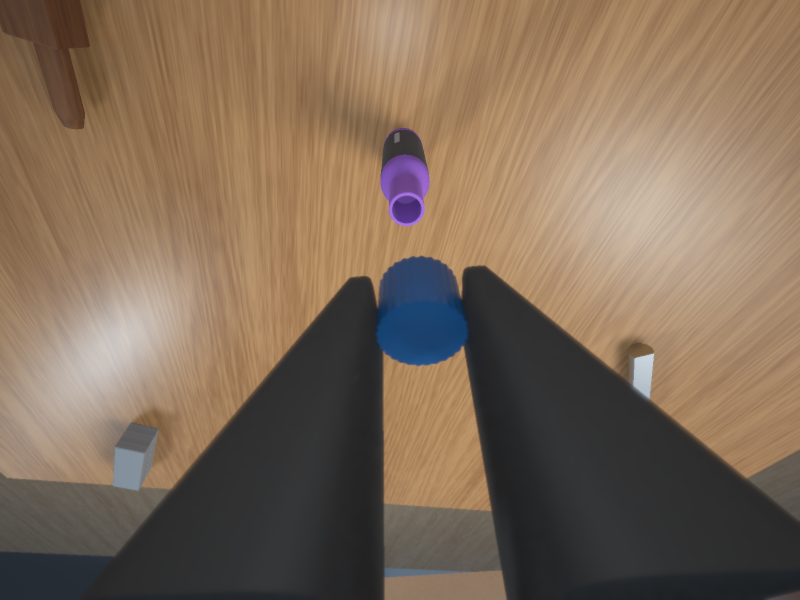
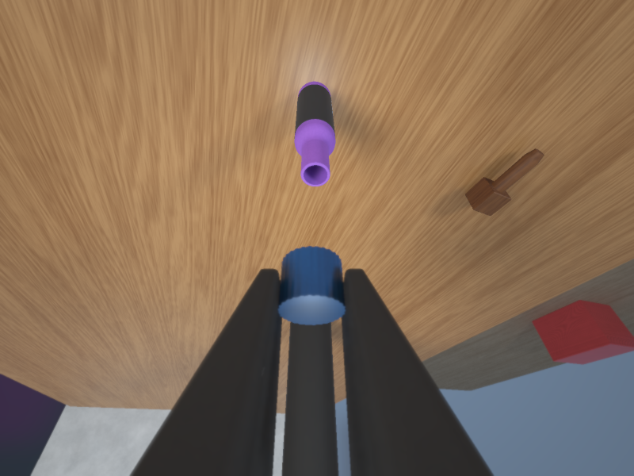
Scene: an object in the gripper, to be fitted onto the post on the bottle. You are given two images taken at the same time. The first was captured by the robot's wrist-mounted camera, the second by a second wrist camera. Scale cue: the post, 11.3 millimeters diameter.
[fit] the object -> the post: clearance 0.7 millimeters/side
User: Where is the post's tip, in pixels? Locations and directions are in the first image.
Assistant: [406, 209]
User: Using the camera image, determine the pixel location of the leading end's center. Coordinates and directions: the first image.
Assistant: [418, 289]
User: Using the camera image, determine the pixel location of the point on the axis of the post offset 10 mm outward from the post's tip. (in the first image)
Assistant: [407, 224]
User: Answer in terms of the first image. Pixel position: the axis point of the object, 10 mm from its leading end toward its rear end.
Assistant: [420, 320]
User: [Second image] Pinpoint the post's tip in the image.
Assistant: [315, 175]
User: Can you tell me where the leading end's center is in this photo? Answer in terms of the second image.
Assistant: [311, 264]
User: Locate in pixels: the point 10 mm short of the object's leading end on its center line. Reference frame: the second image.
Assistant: [311, 296]
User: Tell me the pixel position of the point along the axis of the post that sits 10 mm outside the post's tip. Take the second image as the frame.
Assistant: [315, 192]
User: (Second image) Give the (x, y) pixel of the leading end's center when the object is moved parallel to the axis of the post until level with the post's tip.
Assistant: [311, 175]
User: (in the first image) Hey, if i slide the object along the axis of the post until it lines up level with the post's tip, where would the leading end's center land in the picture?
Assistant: [411, 209]
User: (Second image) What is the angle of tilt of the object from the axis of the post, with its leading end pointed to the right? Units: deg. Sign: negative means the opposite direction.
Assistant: 0
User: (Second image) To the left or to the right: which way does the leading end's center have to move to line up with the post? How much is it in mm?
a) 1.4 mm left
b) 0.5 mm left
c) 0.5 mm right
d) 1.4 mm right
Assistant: d
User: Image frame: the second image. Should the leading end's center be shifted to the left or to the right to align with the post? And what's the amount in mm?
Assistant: Right, 1.4 mm
